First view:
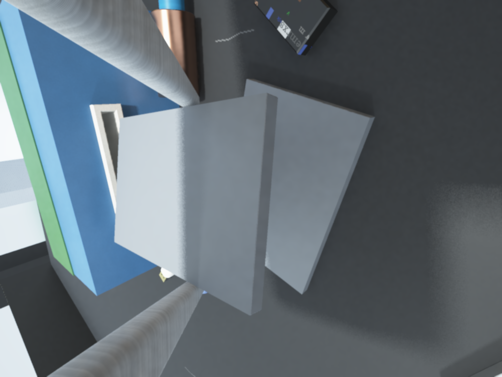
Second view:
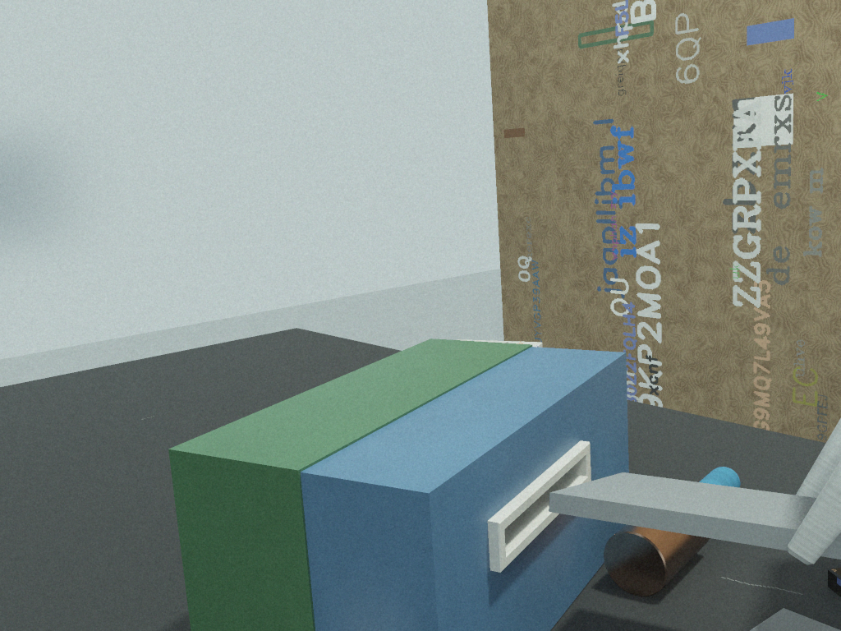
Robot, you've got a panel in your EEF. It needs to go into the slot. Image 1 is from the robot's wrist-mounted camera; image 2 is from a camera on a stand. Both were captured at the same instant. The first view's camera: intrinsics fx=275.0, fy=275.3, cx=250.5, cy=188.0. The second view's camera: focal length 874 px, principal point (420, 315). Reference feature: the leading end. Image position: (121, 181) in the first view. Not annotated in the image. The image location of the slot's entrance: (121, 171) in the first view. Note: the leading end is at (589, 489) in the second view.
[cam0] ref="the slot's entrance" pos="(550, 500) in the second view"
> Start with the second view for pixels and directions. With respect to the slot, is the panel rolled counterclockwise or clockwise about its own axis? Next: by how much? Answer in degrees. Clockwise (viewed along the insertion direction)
15° clockwise
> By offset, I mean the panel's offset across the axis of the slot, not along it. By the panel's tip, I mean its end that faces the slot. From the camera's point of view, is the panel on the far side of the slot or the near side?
The near side
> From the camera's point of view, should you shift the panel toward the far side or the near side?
The far side
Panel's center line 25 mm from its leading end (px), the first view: (145, 185)
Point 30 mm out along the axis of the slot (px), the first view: (148, 174)
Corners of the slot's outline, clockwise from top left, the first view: (101, 111), (115, 110), (139, 222), (127, 227)
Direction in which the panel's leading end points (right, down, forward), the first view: [-0.74, -0.09, 0.66]
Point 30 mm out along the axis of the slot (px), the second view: (646, 515)
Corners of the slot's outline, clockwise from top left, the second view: (505, 530), (586, 455), (587, 476), (506, 555)
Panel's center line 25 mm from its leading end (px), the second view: (673, 502)
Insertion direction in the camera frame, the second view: [-0.86, -0.04, 0.51]
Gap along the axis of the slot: 13.8 mm
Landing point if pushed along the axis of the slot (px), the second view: (545, 483)
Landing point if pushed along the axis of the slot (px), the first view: (111, 179)
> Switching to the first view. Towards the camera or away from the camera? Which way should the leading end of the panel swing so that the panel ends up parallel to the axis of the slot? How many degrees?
0°
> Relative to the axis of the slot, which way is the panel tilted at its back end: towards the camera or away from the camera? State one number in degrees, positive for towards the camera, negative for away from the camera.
0
